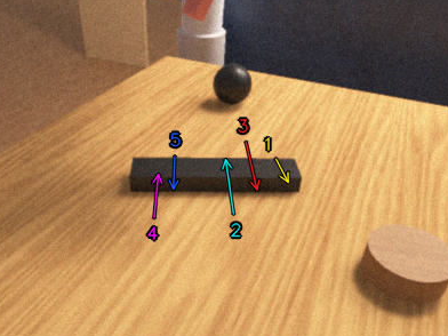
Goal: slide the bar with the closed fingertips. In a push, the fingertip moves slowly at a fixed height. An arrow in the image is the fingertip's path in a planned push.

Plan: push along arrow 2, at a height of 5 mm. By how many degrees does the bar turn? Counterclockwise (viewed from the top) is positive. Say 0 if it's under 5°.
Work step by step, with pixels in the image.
The push goes from (233, 214) to (225, 159).
In the image, it goes mostly up.
The center of mass is at (215, 174). Projected to the push's height, it's at (214, 178).
The push's line passes right of the center of mass.
Pushing up, right of the center of mass, turns it counterclockwise.
Answer: 44
